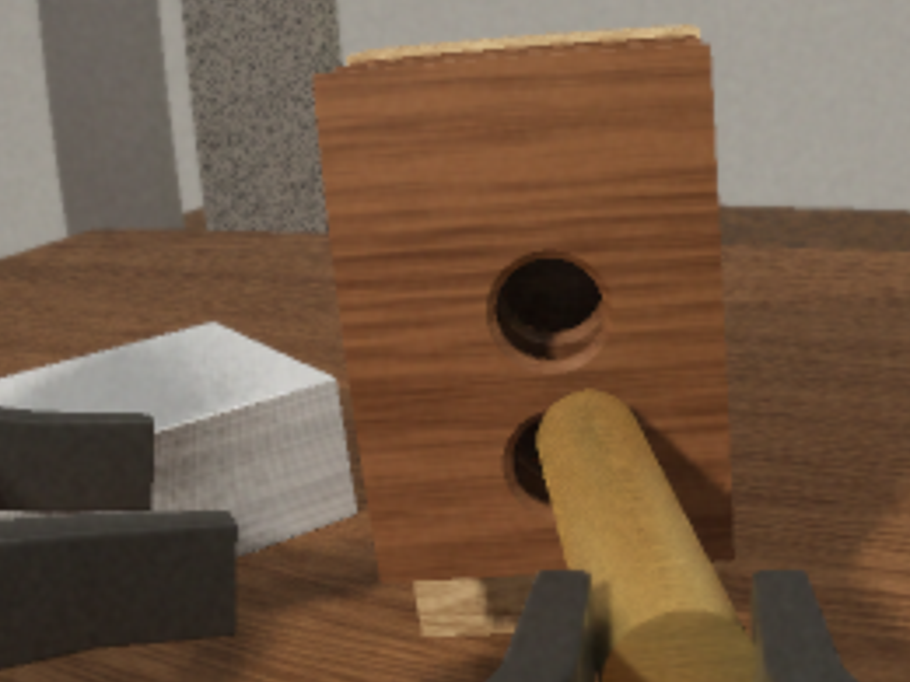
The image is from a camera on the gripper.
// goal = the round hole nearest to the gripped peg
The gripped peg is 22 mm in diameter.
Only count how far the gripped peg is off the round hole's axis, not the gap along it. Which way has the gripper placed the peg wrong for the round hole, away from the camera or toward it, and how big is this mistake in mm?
Toward the camera, 9 mm.
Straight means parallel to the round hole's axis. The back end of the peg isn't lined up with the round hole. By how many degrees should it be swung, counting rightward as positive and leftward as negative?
-7°
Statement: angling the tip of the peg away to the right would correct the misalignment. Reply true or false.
true
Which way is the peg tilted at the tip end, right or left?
Left
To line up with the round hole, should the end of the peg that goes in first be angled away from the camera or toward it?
toward
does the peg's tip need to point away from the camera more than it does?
no
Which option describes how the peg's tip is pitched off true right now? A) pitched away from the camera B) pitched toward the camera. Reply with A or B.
A
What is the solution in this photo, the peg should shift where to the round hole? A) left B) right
A
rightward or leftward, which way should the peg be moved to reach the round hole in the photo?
leftward
